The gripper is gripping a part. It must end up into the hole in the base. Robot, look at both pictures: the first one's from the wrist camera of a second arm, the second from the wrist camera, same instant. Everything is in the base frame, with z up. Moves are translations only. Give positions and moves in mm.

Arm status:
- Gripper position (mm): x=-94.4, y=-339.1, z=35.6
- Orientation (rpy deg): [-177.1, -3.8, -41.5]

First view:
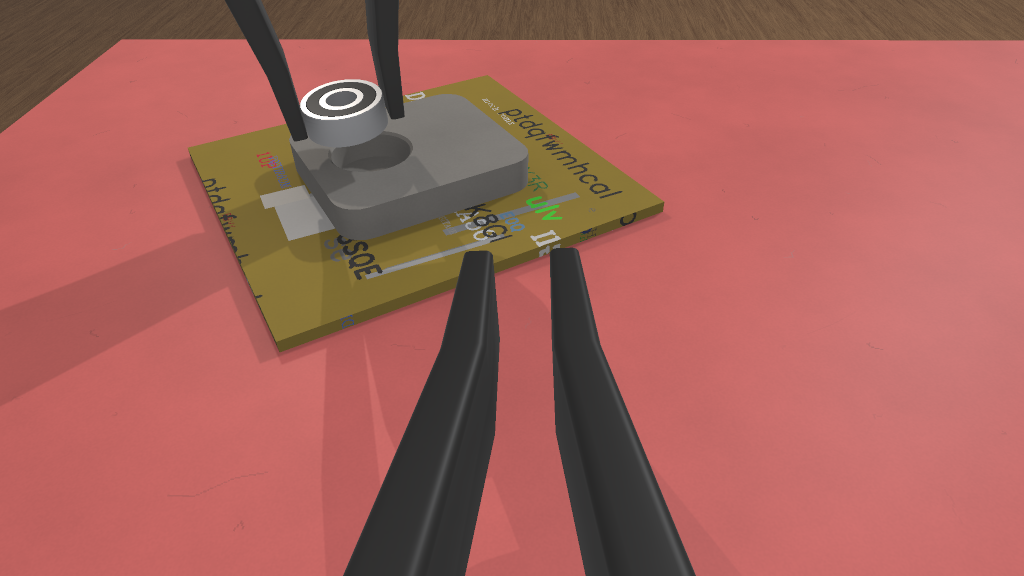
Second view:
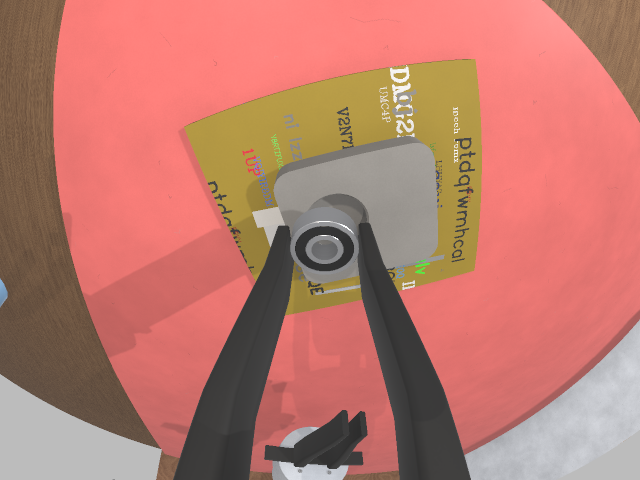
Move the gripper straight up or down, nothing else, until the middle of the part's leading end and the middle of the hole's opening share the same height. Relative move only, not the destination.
x=0.0, y=0.0, z=-11.9

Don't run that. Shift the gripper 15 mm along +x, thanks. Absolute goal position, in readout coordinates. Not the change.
x=-79.4, y=-339.1, z=35.6
